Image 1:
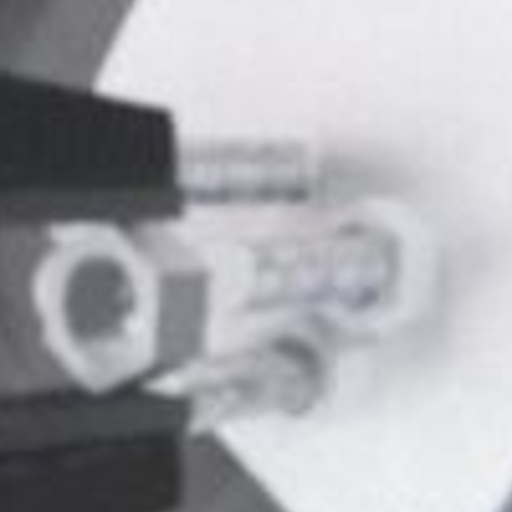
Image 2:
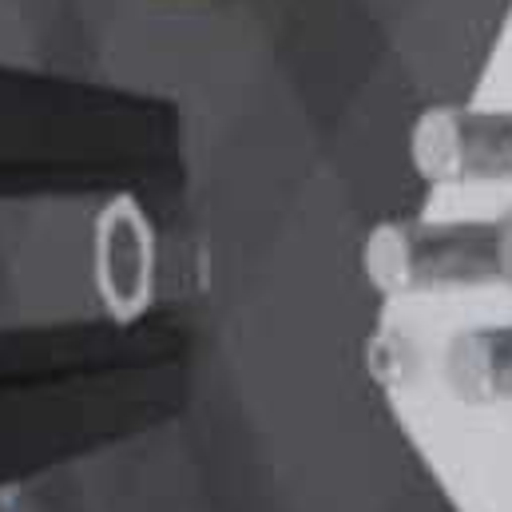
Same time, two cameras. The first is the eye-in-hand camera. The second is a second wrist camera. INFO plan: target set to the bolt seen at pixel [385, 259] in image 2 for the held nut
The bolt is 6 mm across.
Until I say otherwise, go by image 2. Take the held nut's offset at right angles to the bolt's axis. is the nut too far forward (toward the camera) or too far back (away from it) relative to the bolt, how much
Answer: too far back, 8.4 mm
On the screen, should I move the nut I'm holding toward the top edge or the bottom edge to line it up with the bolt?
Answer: bottom
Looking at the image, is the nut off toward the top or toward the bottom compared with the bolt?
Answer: It's off toward the top of the image.
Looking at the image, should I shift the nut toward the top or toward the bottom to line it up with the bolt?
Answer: Shift it toward the bottom of the image.
